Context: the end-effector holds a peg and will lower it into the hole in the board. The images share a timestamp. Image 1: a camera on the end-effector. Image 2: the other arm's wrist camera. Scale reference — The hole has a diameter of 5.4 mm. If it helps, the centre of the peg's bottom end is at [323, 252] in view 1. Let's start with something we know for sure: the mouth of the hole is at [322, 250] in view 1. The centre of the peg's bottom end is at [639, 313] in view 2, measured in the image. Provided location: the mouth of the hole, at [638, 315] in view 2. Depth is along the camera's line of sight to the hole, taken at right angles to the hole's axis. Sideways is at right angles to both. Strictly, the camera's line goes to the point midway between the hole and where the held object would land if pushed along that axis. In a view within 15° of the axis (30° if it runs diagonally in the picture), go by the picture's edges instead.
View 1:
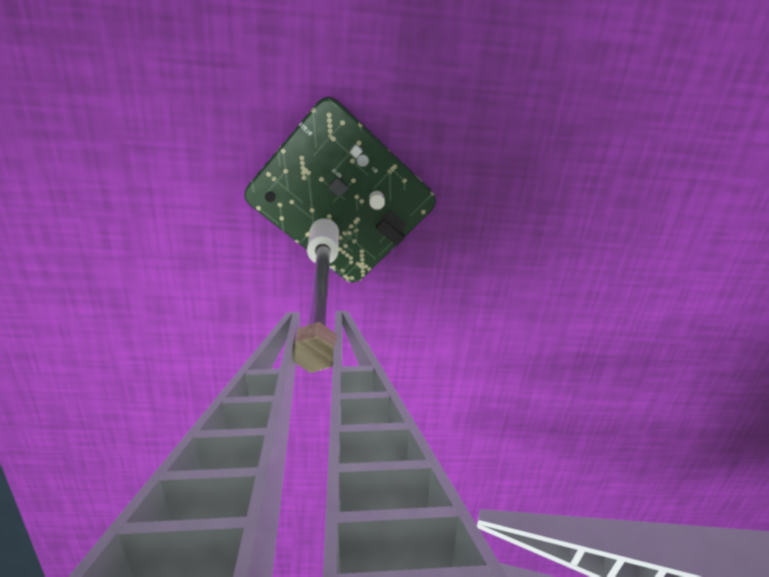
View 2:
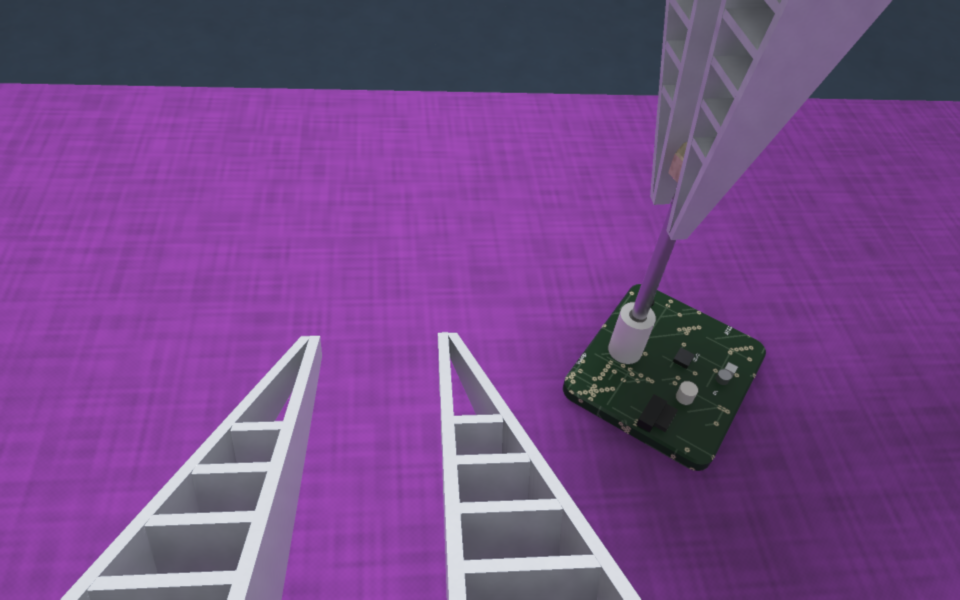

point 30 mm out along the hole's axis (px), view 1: [318, 294]
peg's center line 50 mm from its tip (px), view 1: [315, 336]
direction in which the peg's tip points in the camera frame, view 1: [-0.07, -0.48, 0.87]
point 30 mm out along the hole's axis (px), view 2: [665, 242]
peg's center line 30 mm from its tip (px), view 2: [666, 240]
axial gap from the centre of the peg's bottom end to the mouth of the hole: 1 mm
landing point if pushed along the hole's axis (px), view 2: [638, 316]
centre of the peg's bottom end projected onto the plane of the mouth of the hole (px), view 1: [323, 250]
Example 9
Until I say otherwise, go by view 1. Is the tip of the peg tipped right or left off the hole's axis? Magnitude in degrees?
0 degrees
